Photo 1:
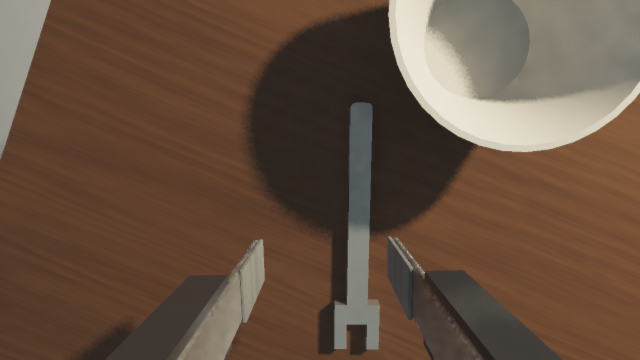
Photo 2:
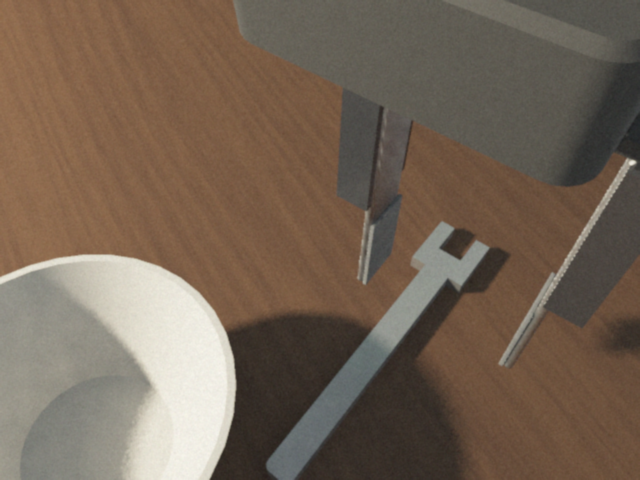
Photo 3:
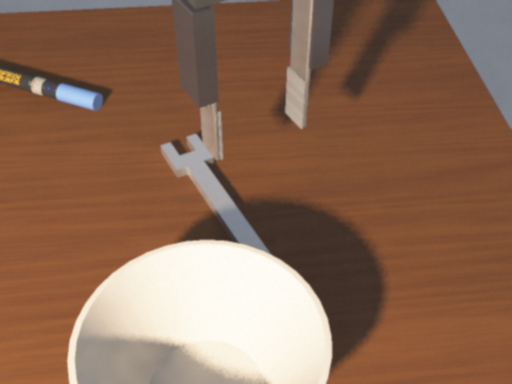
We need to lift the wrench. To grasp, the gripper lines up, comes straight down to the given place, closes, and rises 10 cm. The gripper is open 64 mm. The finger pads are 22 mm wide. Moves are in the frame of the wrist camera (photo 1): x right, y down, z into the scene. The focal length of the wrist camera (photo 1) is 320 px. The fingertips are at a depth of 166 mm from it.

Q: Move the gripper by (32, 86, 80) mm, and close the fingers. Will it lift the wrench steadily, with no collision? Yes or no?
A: Yes

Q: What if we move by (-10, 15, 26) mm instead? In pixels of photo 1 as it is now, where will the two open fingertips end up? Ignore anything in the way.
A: (254, 274) and (360, 272)

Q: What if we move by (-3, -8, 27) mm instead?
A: (266, 235) and (372, 233)

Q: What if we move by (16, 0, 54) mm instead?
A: (301, 240) and (394, 238)

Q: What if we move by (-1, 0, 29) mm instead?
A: (270, 247) and (375, 245)
